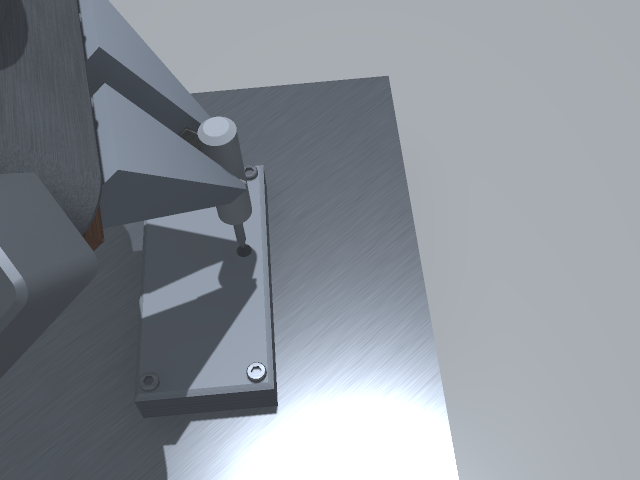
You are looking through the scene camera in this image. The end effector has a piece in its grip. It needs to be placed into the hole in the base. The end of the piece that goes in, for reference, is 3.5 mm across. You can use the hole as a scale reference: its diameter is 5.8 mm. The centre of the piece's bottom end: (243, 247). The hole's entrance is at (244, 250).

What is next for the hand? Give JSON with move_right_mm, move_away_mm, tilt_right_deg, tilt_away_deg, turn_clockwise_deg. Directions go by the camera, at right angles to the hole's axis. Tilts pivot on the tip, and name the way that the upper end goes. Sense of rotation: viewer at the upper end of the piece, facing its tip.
{"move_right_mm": 0.1, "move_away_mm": -0.8, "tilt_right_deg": 0, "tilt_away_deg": 0, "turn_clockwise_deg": 0}
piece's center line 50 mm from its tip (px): (223, 161)
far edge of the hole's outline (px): (242, 244)
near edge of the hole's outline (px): (245, 256)
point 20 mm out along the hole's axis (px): (237, 219)
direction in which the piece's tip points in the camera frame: [0.05, 0.56, 0.83]
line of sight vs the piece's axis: 35°
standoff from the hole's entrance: 1.3 mm
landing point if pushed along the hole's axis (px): (243, 249)
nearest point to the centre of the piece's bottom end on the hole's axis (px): (243, 248)
